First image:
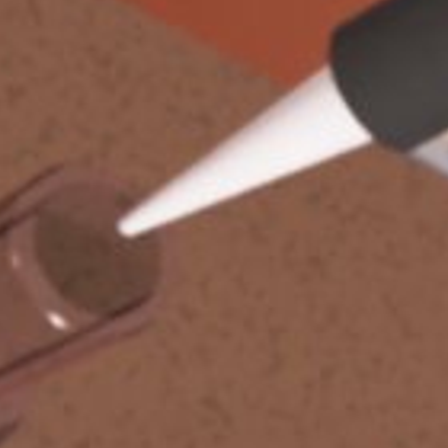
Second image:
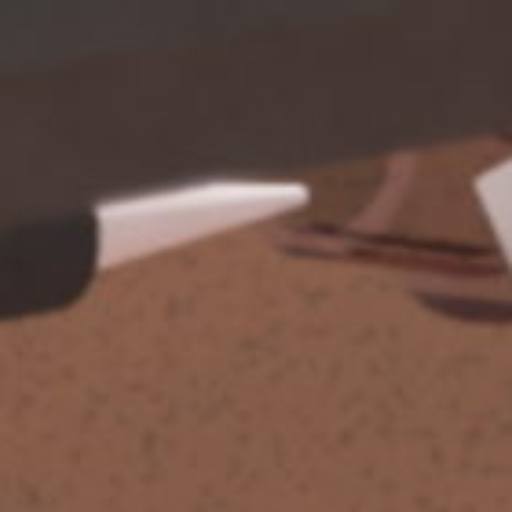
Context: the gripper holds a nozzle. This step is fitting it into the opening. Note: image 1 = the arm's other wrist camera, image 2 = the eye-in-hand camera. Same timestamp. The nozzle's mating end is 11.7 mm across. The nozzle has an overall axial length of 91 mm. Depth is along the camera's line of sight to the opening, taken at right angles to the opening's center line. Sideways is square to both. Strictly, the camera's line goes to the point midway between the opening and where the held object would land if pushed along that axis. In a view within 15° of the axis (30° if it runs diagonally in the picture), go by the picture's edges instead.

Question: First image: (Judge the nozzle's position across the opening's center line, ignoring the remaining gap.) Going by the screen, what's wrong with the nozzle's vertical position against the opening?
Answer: It's high

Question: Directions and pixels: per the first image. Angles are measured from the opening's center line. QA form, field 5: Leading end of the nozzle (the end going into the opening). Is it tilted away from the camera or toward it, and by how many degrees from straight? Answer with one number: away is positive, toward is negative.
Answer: -13°

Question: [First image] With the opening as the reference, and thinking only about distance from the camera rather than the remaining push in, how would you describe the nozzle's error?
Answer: Further from the camera than the target

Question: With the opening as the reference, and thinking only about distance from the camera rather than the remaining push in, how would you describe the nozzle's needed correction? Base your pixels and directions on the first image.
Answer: Closer to the camera

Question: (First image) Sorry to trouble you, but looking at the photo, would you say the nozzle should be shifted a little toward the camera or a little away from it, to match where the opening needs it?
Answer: toward
